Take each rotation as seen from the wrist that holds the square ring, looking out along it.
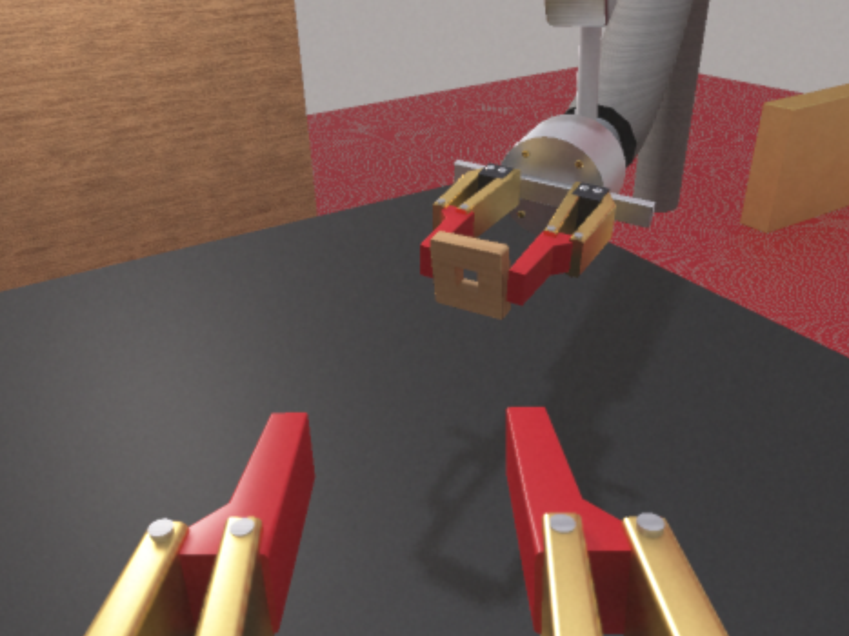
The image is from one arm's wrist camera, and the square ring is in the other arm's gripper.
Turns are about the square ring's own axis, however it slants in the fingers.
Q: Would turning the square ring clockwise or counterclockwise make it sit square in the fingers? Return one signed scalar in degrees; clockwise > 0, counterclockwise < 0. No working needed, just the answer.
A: -4
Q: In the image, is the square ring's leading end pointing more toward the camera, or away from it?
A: toward
